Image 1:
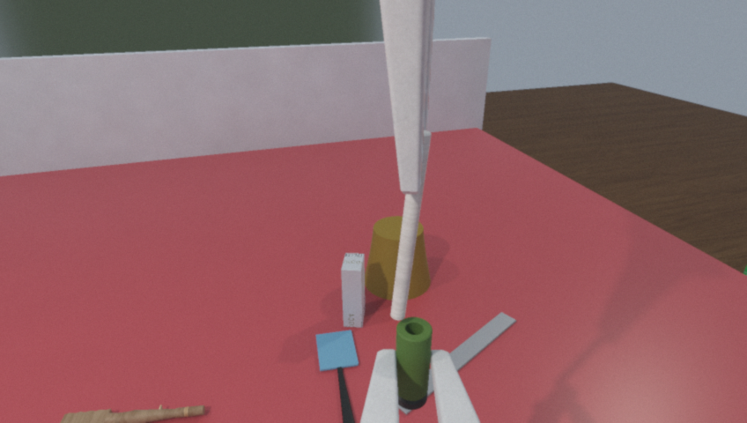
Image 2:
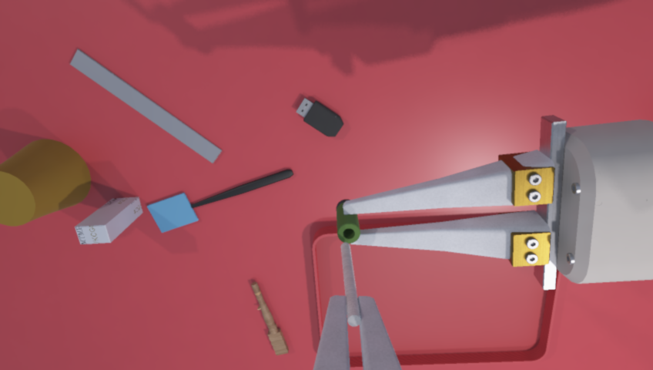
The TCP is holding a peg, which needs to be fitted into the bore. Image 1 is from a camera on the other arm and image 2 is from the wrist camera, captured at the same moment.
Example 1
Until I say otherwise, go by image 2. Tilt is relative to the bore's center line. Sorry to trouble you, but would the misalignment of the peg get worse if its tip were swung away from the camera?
Yes

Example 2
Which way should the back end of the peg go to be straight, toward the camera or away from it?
Away from the camera, by 5°.

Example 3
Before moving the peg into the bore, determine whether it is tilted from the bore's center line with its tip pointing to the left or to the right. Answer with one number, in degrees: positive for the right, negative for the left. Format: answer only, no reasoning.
-1

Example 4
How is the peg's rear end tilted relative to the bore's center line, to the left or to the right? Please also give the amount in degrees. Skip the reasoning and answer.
Right, 1°

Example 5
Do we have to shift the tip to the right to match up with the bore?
Yes

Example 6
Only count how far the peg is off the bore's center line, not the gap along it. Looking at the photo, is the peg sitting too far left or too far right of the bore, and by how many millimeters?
Too far left, 2.2 mm

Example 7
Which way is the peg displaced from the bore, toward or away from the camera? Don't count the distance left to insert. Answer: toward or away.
away

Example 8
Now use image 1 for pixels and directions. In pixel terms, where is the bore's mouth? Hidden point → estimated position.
(414, 328)

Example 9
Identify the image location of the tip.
(397, 315)

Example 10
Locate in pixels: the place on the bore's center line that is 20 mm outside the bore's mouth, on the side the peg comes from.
(417, 275)

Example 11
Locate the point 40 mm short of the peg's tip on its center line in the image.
(413, 202)

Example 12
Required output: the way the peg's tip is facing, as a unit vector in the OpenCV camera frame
[-0.08, 0.87, 0.48]

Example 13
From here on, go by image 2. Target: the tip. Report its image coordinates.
(345, 246)

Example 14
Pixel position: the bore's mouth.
(348, 233)

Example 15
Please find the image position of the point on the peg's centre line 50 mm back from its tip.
(352, 304)

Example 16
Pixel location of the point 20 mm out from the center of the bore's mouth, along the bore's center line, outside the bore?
(351, 255)

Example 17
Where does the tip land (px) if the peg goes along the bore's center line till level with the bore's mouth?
(345, 243)

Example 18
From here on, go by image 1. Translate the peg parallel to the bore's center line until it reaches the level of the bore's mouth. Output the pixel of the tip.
(397, 322)
